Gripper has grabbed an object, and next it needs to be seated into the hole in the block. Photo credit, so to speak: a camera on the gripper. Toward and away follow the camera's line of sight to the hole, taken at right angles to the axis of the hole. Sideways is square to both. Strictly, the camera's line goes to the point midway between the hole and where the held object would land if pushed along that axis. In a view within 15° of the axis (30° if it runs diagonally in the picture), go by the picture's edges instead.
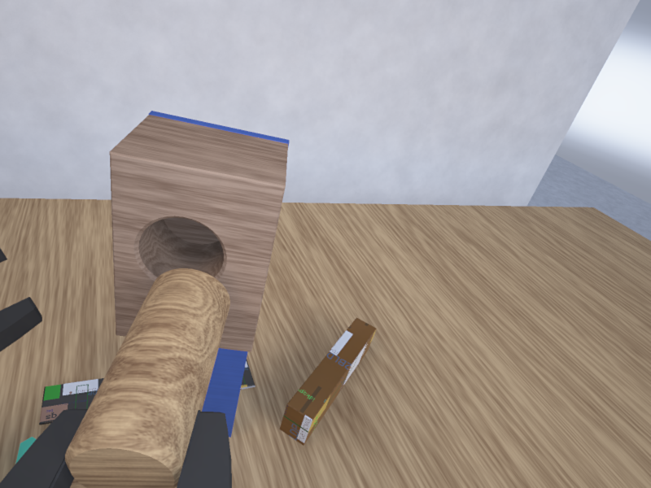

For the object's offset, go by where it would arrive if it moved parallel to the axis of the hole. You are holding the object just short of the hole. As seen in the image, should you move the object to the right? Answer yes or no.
No
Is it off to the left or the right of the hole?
right
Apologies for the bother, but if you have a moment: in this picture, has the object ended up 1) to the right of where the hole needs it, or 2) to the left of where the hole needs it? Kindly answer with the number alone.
1
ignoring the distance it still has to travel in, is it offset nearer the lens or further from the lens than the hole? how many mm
further from the lens, 14.1 mm
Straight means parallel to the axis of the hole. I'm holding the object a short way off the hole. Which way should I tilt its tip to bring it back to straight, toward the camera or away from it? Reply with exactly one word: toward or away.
away
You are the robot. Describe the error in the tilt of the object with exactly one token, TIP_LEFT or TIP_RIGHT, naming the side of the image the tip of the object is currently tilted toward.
TIP_RIGHT
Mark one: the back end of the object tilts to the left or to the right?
left
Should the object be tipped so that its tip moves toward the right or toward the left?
Its tip should move toward the left.
